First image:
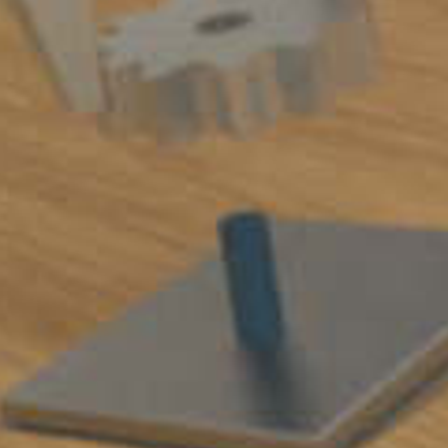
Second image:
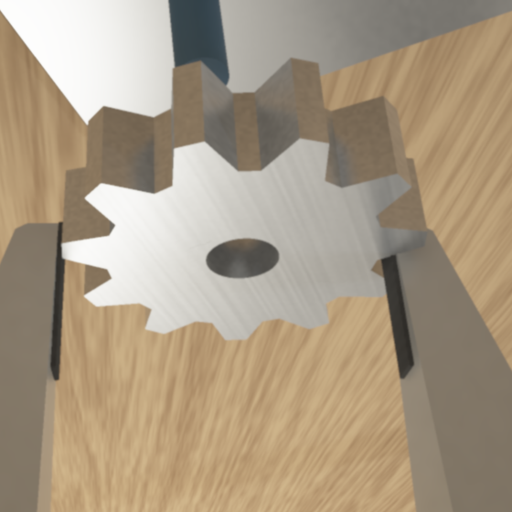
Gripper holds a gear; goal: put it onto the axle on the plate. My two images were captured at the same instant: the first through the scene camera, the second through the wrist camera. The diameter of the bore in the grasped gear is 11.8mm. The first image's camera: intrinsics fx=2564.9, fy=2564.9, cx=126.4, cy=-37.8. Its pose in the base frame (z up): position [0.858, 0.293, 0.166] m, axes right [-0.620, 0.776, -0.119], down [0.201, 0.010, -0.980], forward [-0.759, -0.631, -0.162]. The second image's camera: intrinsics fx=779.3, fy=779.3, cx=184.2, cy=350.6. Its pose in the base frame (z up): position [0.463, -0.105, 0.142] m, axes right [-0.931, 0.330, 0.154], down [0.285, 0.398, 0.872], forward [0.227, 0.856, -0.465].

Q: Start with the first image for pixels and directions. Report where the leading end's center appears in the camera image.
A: [237, 91]
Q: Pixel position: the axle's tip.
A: [241, 219]
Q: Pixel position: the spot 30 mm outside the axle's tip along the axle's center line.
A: [216, 72]
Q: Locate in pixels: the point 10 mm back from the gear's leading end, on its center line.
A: [227, 43]
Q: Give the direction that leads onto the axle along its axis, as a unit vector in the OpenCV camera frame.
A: [0.17, 0.96, 0.23]
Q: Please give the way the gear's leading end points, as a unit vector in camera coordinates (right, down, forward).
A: [0.21, 0.94, 0.26]
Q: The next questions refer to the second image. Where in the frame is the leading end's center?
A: [237, 188]
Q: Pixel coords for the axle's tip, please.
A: [202, 78]
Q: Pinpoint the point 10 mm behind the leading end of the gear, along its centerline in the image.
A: [241, 237]
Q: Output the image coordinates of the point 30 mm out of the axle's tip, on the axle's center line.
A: [218, 213]
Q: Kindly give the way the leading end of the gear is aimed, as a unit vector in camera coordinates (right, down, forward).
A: [-0.02, -0.90, 0.44]
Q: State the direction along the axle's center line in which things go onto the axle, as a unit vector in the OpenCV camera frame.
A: [-0.07, -0.89, 0.44]
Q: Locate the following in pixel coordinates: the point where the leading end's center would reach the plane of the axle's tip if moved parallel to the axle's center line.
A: [223, 77]
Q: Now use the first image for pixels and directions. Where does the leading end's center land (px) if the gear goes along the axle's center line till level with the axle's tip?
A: [258, 213]
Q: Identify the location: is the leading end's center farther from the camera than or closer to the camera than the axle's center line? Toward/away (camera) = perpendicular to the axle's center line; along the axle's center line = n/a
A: farther
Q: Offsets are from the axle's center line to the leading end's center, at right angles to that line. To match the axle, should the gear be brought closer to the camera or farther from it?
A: Closer
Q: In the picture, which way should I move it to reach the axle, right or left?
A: left
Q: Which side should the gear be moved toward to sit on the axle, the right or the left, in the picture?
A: left
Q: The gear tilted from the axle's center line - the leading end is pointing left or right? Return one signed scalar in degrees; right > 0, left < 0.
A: 2.4
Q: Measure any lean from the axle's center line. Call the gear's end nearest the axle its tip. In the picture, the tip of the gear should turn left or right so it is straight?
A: left
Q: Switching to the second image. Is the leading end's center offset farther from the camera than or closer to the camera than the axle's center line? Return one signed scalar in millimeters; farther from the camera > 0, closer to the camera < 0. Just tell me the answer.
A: 1
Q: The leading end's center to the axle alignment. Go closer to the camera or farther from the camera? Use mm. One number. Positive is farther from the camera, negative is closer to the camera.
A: -1
